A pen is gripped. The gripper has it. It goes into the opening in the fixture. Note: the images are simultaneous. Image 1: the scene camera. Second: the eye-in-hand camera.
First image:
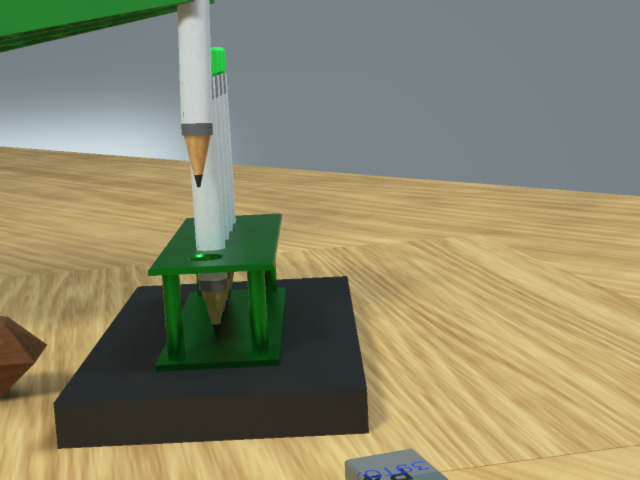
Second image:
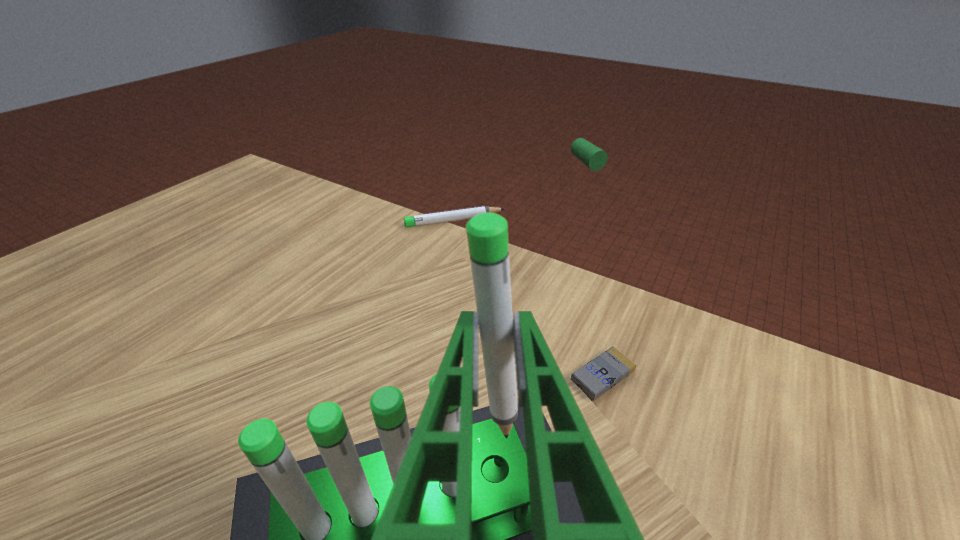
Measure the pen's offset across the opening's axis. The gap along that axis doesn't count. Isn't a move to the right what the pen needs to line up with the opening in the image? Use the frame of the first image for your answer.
Yes

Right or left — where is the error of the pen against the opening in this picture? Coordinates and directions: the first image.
Left

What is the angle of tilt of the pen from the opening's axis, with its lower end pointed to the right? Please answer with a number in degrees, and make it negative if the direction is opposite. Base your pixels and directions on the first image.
-2

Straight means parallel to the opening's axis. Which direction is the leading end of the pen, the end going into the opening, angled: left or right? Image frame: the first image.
left

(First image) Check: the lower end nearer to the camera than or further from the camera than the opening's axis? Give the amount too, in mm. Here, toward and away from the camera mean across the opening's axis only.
nearer, 3.6 mm
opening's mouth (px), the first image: (205, 257)
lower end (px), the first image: (198, 187)
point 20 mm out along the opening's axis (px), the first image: (201, 189)
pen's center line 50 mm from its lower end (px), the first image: (193, 9)
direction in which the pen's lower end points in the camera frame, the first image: [0.02, 1.00, 0.10]
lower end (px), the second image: (506, 437)
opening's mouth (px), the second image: (494, 468)
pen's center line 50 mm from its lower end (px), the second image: (497, 340)
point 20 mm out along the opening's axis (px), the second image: (496, 441)
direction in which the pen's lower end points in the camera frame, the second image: [0.09, 0.77, 0.63]
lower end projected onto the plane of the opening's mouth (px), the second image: (504, 466)
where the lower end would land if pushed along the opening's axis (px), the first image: (203, 259)

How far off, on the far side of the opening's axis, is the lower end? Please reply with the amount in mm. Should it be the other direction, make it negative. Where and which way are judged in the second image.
1.2
